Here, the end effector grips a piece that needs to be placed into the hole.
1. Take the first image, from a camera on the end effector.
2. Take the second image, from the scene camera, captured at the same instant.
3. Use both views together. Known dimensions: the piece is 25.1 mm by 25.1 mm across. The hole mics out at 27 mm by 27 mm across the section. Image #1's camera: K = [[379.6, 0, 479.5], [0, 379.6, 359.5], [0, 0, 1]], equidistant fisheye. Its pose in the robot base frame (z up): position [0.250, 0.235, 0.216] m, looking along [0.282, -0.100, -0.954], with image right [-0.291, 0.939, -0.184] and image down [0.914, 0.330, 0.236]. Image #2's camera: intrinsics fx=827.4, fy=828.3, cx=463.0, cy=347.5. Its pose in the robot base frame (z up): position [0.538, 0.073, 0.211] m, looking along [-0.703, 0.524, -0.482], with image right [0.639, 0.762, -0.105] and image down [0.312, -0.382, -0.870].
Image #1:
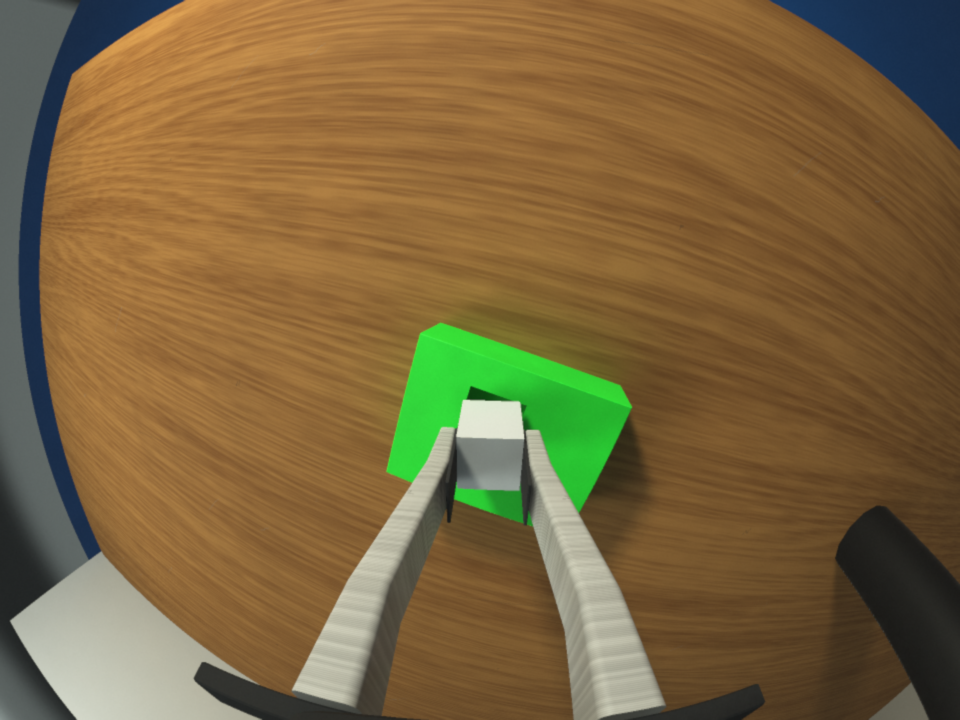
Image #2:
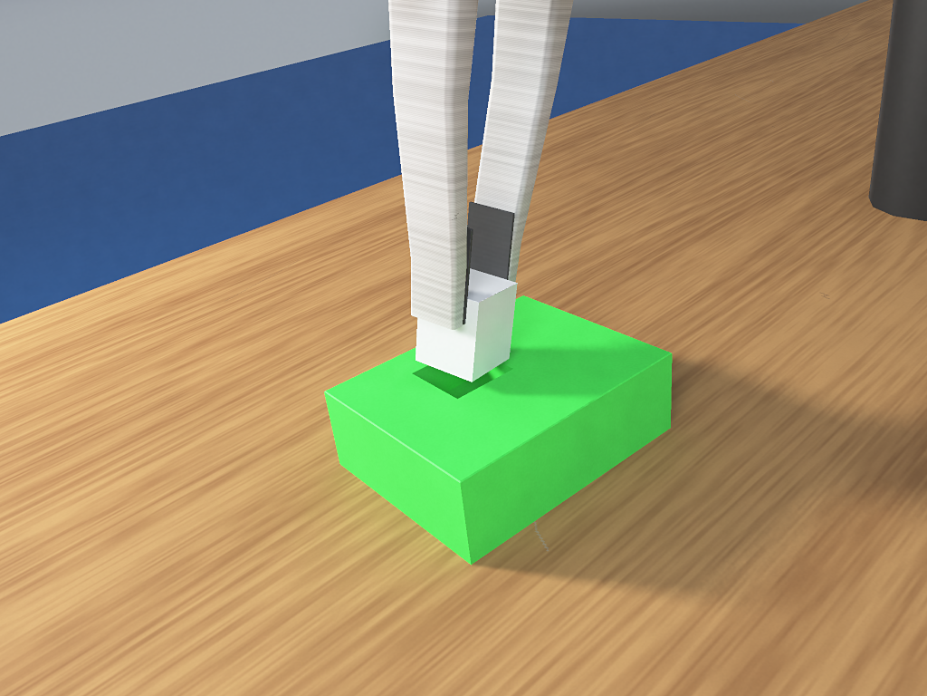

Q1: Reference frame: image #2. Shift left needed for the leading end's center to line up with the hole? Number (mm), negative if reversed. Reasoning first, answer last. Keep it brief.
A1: Leading end at (462, 359), hole at (462, 371)
Gap along the axis ≈ 4.4 mm
Pushed straight in, it lands at (464, 369)
Its miss has a component of 2.0 px right
Scale that way ≈ 2.68 px/mm
Offset = 2.0 / 2.68 = 0.7 mm
=> 0.7
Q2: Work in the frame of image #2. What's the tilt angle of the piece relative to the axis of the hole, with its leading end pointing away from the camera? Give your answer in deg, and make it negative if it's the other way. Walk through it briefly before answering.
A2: Leading end at (462, 359)
30 mm back along its center line: (468, 284)
If it were straight, that would be at (453, 286)
The difference has a component of 1.6 px away from the camera
At about 1.17 px/mm, that's 1.6 / 1.17 = 1.4 mm
Its rear end leans asin(1.4 / 30) = 3° that way, so its leading end points toward the camera
=> -3
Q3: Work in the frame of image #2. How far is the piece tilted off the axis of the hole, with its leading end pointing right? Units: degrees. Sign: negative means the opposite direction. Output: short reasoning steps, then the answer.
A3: Leading end at (462, 359)
30 mm back along its center line: (468, 284)
If it were straight, that would be at (453, 286)
The difference has a component of 15.1 px right
At about 2.82 px/mm, that's 15.1 / 2.82 = 5.4 mm
Its rear end leans asin(5.4 / 30) = 10° that way, so its leading end points left
=> -10
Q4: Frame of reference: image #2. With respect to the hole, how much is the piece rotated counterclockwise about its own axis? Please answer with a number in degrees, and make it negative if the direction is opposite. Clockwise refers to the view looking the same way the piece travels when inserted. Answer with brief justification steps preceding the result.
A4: Across its leading end, its midline runs from (435, 349) to (491, 370)
Matched to the hole, that would run from (441, 346) to (485, 372)
So it's rolled about 16° counterclockwise
=> 16
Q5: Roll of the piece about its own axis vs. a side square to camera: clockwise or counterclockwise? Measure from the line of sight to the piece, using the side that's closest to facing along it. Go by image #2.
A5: Clockwise
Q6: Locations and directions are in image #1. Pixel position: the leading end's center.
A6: (490, 425)
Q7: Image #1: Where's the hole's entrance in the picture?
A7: (489, 421)
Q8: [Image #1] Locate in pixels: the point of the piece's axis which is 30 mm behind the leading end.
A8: (489, 464)
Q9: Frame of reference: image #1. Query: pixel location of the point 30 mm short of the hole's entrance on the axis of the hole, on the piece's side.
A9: (477, 450)
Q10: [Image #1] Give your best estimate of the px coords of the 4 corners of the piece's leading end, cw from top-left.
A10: (463, 399), (520, 401), (516, 448), (463, 447)
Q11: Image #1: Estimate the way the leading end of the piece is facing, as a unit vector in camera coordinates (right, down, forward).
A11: [0.04, -0.35, 0.93]
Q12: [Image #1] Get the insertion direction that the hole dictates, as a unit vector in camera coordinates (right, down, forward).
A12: [0.18, -0.24, 0.95]
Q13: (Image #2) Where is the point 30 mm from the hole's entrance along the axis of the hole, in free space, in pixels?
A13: (453, 298)
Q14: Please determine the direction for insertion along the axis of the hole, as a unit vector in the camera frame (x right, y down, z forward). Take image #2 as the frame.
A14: [0.10, 0.87, 0.48]
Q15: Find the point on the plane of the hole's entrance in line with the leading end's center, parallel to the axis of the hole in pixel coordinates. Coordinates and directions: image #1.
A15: (492, 421)
